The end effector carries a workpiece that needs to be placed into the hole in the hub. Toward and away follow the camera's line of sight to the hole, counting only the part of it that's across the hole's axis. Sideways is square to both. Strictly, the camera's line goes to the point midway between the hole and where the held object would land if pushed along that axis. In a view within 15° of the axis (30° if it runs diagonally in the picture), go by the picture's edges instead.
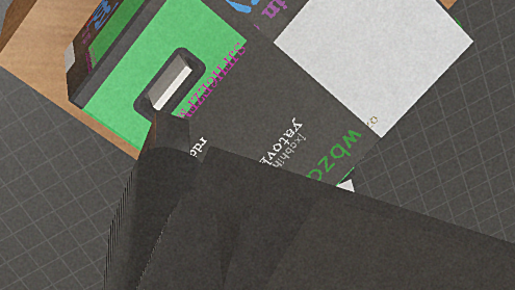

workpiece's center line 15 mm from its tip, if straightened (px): [176, 202]
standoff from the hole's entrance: 36.0 mm
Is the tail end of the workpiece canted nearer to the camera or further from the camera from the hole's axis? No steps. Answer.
further
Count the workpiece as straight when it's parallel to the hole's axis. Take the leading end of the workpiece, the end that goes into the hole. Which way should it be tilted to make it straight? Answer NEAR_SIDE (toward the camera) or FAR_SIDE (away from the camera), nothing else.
FAR_SIDE
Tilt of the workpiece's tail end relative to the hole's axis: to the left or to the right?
left
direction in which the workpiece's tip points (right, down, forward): [0.00, -0.61, 0.79]
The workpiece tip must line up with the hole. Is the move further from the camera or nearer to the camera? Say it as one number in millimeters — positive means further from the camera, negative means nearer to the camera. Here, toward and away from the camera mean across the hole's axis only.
5.3
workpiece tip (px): [157, 152]
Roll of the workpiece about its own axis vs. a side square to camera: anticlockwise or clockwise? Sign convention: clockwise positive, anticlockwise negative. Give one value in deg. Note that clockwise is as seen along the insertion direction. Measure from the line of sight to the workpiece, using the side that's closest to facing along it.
18
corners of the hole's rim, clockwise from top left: [180, 50], [202, 68], [158, 121], [136, 105]
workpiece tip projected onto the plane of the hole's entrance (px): [129, 74]
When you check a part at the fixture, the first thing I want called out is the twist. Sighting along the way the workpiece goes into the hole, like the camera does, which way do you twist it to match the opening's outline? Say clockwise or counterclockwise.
clockwise
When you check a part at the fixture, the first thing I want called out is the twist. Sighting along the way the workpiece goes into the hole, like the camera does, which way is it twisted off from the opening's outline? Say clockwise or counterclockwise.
counterclockwise
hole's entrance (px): [169, 87]
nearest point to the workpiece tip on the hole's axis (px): [210, 167]
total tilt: 12 deg
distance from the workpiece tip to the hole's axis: 7.7 mm
